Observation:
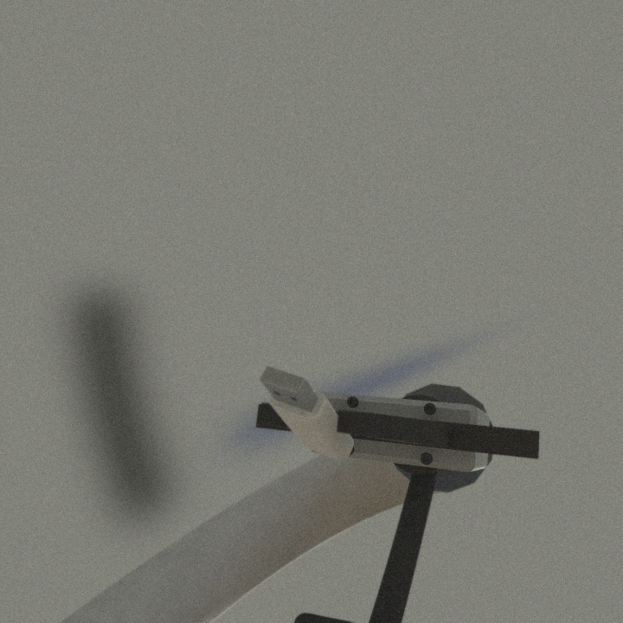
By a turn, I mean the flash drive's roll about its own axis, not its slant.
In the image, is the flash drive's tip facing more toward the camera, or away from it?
Toward
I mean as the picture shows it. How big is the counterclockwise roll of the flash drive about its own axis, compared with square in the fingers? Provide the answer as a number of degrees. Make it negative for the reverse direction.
-13
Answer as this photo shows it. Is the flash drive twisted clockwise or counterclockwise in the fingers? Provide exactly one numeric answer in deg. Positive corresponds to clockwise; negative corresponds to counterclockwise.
+13
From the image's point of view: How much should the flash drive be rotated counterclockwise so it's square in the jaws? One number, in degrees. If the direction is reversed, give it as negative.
+13
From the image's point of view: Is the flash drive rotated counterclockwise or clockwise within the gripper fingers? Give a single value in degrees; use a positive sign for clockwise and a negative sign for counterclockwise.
+13
